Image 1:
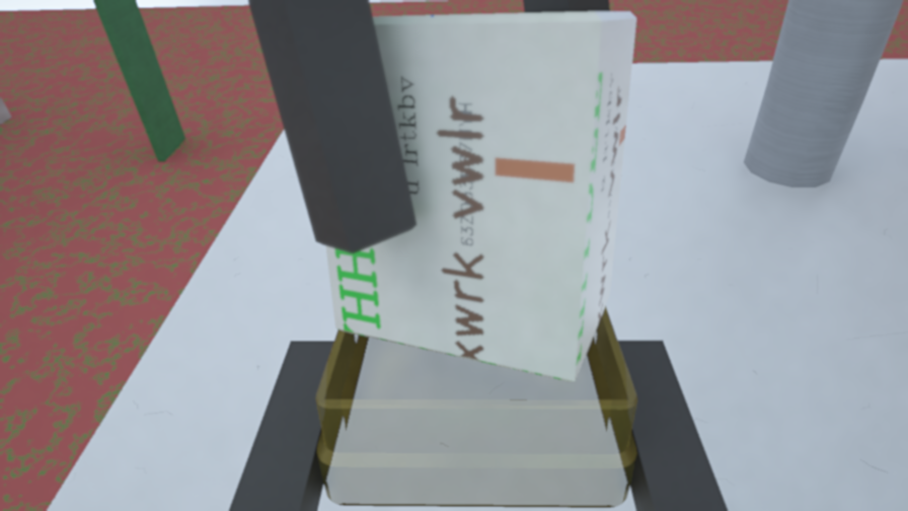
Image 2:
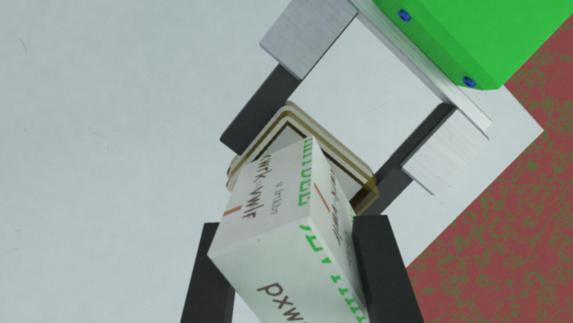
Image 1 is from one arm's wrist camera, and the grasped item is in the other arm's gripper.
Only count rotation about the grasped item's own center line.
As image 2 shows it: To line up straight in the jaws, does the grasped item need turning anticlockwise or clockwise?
Clockwise

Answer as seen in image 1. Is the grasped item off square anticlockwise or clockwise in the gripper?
Anticlockwise
